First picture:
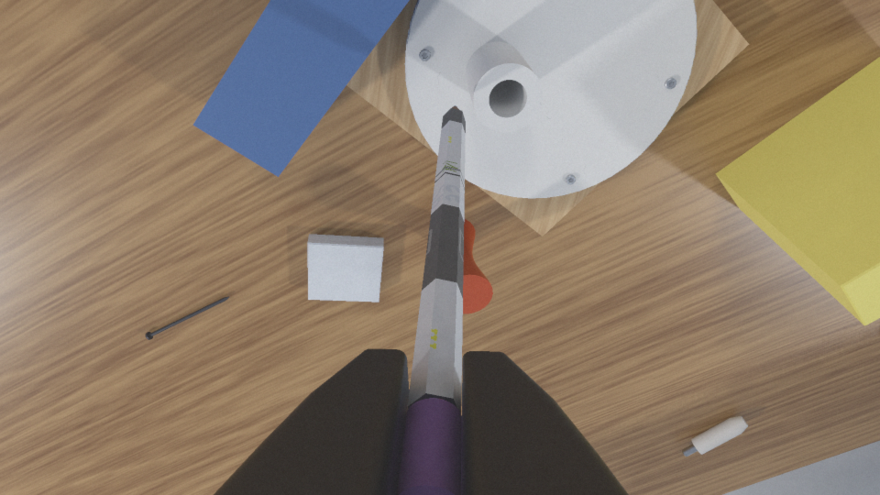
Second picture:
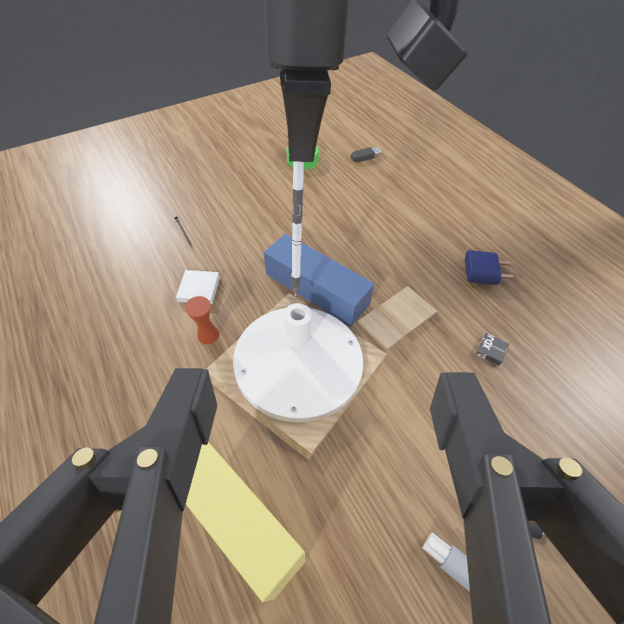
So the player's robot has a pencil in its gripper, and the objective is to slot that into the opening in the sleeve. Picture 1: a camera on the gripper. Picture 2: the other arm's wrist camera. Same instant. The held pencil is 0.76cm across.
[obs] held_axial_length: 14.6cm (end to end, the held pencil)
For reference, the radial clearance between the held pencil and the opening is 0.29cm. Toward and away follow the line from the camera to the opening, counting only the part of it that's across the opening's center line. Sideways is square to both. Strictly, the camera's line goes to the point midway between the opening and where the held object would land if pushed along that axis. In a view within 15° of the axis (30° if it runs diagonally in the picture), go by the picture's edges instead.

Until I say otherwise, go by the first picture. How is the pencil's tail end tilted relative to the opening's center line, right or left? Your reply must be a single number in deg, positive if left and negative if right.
5
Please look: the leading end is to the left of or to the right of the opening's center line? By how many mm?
Left, 17.9 mm
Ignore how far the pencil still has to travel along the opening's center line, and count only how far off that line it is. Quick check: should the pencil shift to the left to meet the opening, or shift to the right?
It should shift to the right.
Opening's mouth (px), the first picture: (507,99)
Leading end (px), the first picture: (455,106)
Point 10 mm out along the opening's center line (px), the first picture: (512,108)
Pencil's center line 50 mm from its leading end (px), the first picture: (451,166)
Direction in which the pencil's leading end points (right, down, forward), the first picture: [0.05, -0.54, 0.84]
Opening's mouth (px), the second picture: (297,314)
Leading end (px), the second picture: (295,295)
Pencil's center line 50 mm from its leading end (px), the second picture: (296,251)
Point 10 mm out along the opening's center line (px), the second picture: (298,306)
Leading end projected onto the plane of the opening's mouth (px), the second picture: (295,297)
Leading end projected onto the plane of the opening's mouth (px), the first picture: (454,103)
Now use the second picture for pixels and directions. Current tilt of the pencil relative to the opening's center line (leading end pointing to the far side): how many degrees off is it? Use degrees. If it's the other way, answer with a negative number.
-5
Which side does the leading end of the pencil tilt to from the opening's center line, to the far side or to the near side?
Near side
